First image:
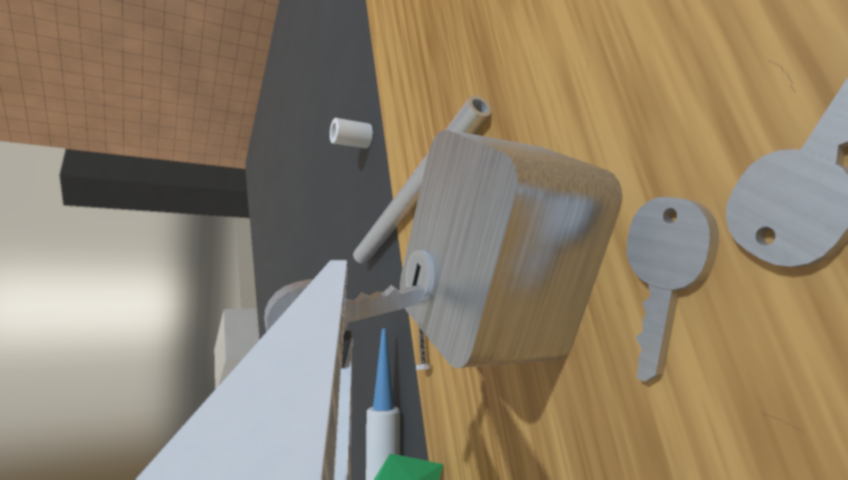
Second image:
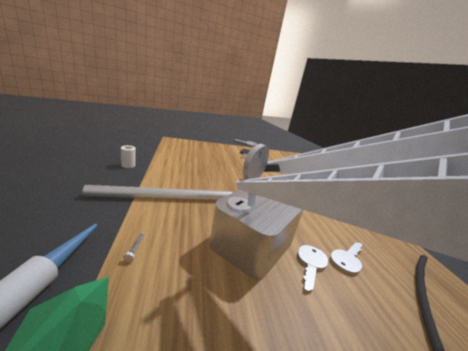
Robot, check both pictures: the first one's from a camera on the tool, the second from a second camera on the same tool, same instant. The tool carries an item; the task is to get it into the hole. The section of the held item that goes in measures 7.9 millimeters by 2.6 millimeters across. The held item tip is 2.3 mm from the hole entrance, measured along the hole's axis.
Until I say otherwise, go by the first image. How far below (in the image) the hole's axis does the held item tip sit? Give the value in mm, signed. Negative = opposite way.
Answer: 4.5
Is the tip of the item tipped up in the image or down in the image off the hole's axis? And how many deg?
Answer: Up, 13.0°
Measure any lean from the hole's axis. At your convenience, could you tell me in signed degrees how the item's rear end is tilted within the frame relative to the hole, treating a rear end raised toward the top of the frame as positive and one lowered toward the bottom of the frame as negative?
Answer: -13.0°
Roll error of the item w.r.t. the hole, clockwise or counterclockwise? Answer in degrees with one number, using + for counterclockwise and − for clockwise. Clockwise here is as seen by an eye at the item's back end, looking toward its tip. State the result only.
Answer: -1.1
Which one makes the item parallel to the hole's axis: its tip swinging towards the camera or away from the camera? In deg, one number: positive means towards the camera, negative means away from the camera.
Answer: -5.5
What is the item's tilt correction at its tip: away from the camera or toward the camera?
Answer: The tip needs 5.5° away from the camera.
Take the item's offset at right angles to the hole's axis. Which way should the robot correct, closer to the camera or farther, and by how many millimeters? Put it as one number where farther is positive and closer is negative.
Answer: +9.2 mm
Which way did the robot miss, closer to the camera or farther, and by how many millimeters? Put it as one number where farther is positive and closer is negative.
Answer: -9.2 mm
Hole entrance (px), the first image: (416, 276)
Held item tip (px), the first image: (423, 290)
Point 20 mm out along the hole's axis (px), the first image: (359, 275)
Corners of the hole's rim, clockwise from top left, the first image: (417, 262), (421, 266), (415, 289), (411, 285)
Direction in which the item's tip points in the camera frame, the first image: [0.90, -0.18, 0.39]
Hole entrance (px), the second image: (239, 202)
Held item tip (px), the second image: (251, 206)
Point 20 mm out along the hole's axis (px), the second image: (244, 178)
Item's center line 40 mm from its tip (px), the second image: (256, 158)
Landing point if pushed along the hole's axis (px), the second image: (251, 209)
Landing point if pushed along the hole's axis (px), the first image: (429, 290)
